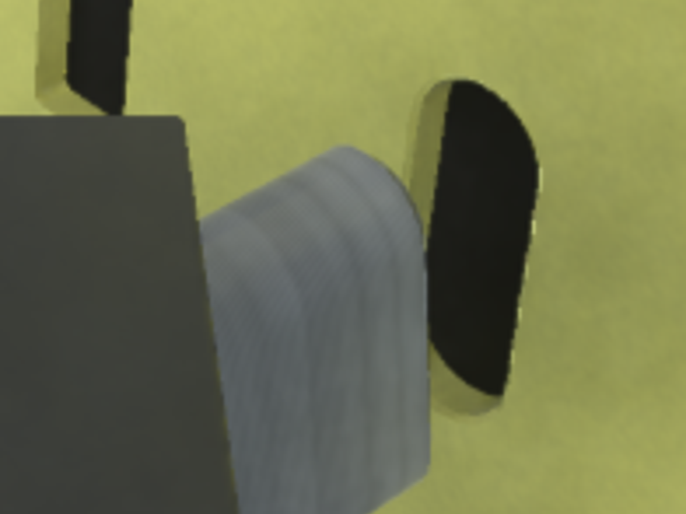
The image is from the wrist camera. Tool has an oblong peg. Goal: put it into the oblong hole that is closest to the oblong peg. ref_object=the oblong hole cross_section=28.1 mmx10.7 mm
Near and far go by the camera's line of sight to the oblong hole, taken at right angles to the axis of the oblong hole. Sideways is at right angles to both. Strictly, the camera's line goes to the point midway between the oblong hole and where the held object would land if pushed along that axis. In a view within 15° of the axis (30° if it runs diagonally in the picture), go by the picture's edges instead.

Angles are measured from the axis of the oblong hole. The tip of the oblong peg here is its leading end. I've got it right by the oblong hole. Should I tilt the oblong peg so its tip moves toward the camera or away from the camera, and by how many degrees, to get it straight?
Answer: Tip away from the camera, 10.4°
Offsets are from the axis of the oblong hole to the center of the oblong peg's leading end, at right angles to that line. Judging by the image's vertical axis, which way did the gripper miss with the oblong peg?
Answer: Down
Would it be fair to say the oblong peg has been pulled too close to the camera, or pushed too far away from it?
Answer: pulled
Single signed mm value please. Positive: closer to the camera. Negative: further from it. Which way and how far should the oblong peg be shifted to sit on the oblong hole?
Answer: -1.0
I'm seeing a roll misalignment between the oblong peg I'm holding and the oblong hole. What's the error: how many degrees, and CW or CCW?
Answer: 3.5° CCW
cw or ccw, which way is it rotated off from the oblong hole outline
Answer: ccw
